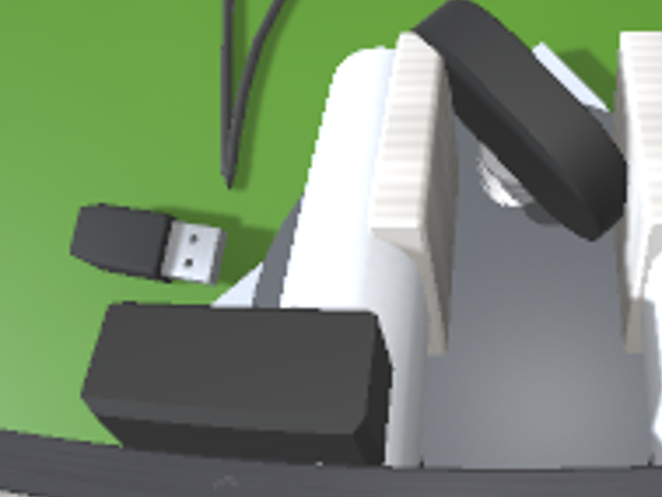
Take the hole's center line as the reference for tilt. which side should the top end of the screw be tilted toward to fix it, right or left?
left

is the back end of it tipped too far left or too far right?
right

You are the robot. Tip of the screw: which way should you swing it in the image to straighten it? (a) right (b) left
a

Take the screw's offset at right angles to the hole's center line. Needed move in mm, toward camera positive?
-3.8 mm

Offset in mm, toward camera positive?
3.8 mm

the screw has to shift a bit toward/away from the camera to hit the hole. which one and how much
away, 3.8 mm

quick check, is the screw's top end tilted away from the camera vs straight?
no

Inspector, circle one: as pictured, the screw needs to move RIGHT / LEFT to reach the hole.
Right
